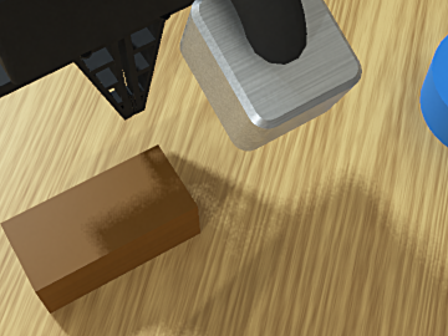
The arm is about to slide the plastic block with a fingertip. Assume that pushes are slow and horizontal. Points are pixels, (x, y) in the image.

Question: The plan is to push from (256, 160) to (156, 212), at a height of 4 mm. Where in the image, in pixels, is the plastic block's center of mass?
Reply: (104, 228)

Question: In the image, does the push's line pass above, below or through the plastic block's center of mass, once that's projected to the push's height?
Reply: Through it

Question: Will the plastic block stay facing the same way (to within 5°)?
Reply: Yes
